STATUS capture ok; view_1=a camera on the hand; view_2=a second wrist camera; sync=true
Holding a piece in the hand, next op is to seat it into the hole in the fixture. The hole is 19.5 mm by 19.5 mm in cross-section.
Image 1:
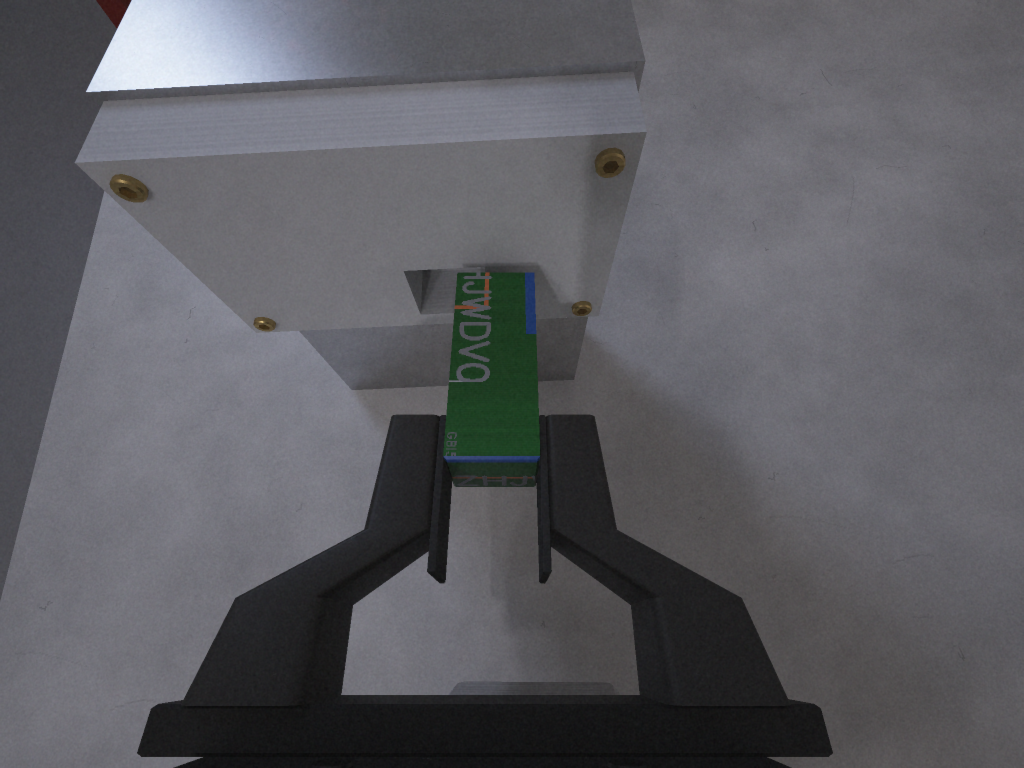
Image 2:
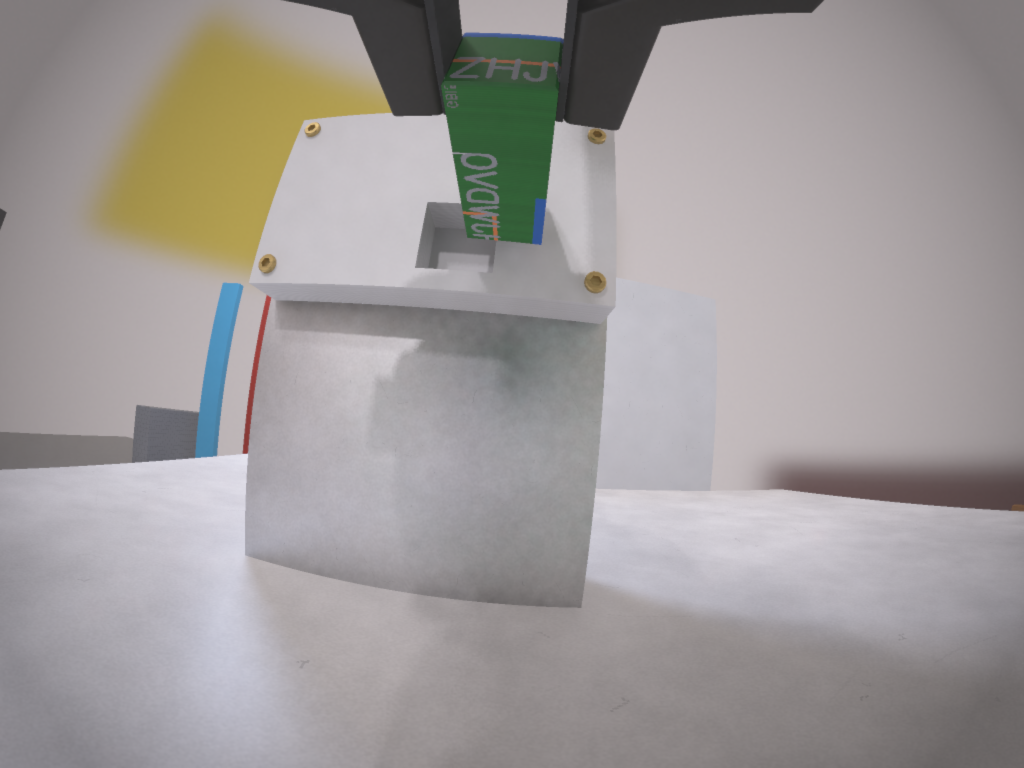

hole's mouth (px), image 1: (450, 292)
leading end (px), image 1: (497, 296)
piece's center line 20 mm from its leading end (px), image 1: (495, 365)
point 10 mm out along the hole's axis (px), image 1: (449, 325)
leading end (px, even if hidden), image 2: (508, 213)
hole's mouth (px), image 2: (458, 235)
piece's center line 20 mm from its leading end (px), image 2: (508, 157)
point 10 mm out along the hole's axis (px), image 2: (454, 215)
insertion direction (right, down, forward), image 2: [-0.02, 0.13, 0.99]
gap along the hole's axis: 5.0 mm
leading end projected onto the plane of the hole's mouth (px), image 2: (508, 223)
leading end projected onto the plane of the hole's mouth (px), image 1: (496, 279)

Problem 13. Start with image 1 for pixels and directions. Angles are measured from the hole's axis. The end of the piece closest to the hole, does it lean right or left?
It leans right.

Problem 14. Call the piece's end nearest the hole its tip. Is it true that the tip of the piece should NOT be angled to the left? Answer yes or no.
no

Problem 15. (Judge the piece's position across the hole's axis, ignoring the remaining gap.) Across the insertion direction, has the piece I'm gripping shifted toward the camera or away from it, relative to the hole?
It has shifted toward the camera.

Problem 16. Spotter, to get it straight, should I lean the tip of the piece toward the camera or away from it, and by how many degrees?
Toward the camera, 5.8°

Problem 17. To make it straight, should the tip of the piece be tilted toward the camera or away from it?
The tip should be tilted 5.8° toward the camera.

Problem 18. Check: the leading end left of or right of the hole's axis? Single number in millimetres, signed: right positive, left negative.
11.7

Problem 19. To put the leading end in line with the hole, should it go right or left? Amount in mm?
11.7 mm left
